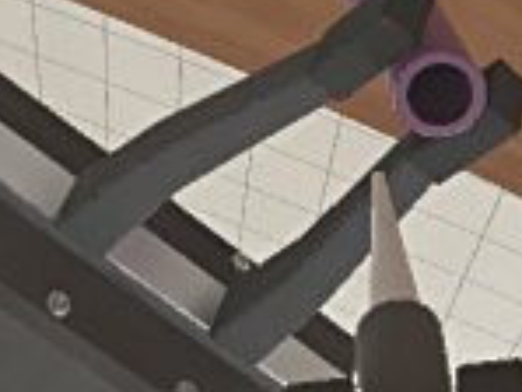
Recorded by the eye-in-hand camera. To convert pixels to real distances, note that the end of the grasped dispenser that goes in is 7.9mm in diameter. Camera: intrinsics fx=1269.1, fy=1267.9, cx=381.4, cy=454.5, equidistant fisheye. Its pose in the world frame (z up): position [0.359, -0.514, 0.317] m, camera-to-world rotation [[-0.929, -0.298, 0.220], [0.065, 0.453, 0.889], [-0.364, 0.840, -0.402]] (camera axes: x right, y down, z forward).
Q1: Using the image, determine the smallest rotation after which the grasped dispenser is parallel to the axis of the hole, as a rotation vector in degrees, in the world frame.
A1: [4, -3, 1]

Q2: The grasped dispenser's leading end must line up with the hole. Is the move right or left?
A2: Right

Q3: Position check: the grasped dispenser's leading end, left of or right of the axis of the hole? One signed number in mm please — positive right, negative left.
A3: -14

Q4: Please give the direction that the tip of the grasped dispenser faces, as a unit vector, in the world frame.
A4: [0.41, 0.40, -0.82]

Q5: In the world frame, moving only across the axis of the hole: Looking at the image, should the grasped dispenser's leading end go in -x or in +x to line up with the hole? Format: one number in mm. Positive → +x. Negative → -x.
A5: -8

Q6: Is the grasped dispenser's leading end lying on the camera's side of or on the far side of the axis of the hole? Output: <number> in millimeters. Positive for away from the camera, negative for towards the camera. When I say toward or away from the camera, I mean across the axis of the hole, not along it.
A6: 8

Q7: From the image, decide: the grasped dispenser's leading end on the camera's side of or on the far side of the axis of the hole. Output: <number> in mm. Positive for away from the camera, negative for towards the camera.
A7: 8

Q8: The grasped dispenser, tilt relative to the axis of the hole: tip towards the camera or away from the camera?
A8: Towards

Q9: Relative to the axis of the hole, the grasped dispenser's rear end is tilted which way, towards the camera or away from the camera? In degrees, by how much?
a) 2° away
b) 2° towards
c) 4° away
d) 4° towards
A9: c

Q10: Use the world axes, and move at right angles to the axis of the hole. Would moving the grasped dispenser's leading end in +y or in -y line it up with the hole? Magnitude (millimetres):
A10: 9 mm -y

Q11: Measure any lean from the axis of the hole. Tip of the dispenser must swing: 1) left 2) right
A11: 1

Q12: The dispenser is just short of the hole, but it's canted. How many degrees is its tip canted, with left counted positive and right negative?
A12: -4°

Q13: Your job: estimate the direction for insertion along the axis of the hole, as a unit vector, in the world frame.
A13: [0.44, 0.47, -0.76]

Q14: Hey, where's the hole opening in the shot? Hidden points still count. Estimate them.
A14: (440, 94)

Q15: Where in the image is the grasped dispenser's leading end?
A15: (378, 175)

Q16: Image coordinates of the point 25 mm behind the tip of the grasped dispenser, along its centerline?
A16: (388, 251)

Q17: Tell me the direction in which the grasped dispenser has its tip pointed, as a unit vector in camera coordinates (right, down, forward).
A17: [-0.06, -0.63, 0.78]

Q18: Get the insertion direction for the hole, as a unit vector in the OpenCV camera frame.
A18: [-0.10, -0.56, 0.82]

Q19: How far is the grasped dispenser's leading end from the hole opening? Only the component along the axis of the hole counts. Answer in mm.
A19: 6 mm

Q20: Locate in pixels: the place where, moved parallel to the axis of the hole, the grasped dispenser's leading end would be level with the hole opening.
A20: (374, 162)

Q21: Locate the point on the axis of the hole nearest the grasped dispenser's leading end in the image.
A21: (445, 106)
